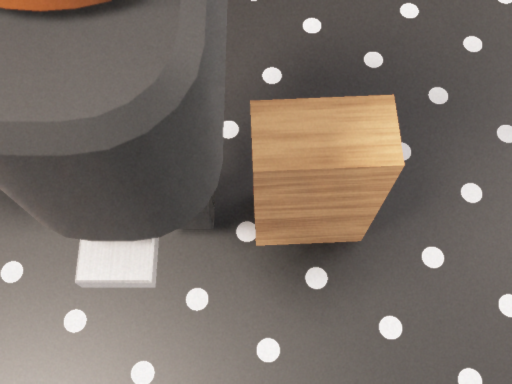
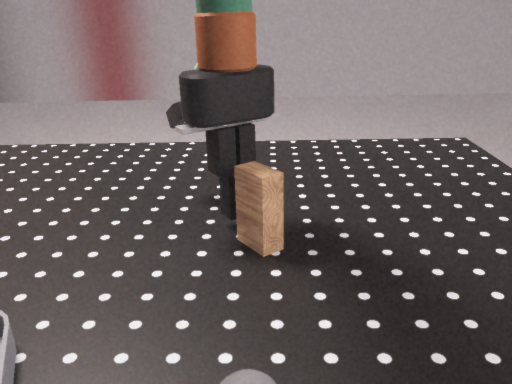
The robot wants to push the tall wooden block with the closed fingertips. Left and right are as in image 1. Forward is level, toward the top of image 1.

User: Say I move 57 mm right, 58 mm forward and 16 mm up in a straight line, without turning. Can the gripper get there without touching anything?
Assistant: No
